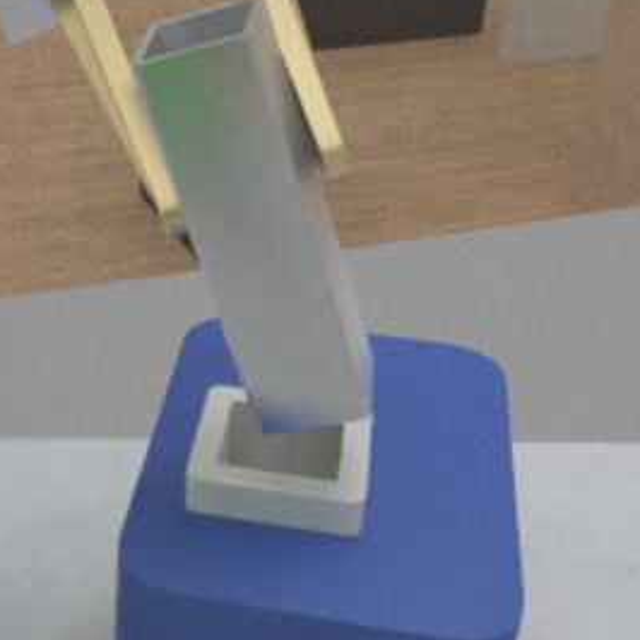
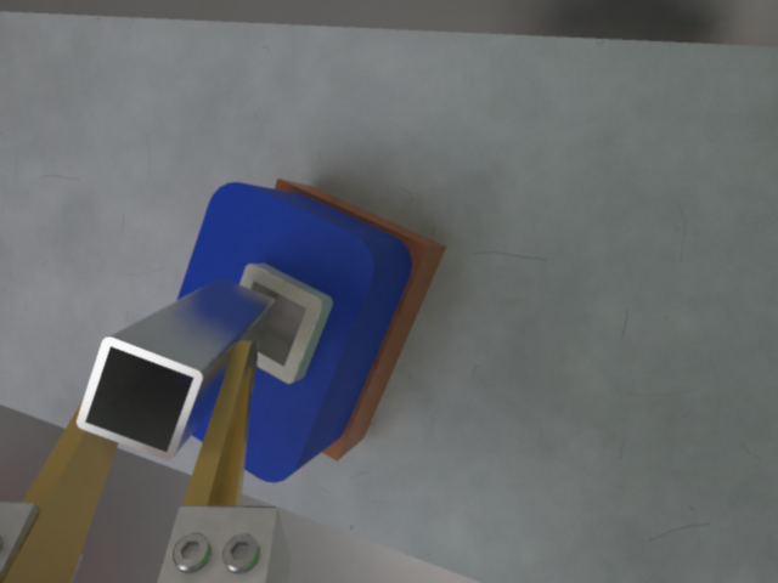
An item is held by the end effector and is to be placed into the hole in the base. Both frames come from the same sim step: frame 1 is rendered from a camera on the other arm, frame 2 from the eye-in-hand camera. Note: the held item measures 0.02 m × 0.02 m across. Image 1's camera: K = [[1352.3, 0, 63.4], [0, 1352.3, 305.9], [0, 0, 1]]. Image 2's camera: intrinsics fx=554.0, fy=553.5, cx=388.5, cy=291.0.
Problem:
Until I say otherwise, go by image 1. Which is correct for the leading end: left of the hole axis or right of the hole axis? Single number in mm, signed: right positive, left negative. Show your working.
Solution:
Leading end at (317, 396), hole at (282, 439)
Gap along the axis ≈ 11.4 mm
Pushed straight in, it lands at (311, 447)
Its miss has a component of 29.1 px right
Scale that way ≈ 5.45 px/mm
Offset = 29.1 / 5.45 = 5.3 mm
So: 5.3

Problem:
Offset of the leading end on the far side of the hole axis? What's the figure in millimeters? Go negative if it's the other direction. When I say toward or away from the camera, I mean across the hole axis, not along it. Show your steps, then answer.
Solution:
Image 1: leading end at (317, 396), hole at (282, 439)
Image 2: leading end at (237, 316), hole at (268, 323)
Let g be the gap along the axis, d the offset away from image 1's camera, and s the offset to the right in image 1
s ≈ 5.3 mm
In image 1 it looks 8.5 mm out along the axis: 0.83 g + 0.56 d - 0.01 s = 8.5
In image 2 it looks -4.5 mm across the axis (down is positive): 0.81 d - 0.59 s = -4.5
Solving: g = 11.4 mm, d = -1.7 mm
So: -1.7

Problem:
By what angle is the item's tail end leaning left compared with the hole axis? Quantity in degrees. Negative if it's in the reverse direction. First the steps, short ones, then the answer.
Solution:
Leading end at (317, 396)
50 mm back along its center line: (237, 151)
If it were straight, that would be at (348, 139)
The difference has a component of 108.8 px left
At about 6.14 px/mm, that's 108.8 / 6.14 = 17.7 mm
Its tail end leans asin(17.7 / 50) = 21° that way, so its leading end points right
So: 21

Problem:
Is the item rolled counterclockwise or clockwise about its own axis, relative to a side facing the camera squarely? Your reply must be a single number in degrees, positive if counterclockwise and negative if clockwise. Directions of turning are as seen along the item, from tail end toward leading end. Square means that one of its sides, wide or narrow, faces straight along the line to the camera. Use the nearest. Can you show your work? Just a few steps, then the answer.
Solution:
Across its leading end, its midline runs from (264, 405) to (372, 386)
Square to the camera, that would run from (264, 412) to (371, 379)
So it's rolled about 14° clockwise
So: -14

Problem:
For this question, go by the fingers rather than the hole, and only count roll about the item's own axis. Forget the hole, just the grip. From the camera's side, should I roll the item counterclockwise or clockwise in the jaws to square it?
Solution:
counterclockwise

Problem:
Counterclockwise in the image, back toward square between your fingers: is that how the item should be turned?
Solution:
Yes

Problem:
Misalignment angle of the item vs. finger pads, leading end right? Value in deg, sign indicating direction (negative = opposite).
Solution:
0
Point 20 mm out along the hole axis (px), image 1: (292, 347)
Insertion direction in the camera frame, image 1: [-0.01, 0.87, 0.49]
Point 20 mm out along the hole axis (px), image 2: (233, 331)
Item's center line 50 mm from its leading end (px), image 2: (180, 364)
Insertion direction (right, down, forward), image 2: [0.34, -0.07, 0.94]
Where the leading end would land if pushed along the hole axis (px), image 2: (257, 312)
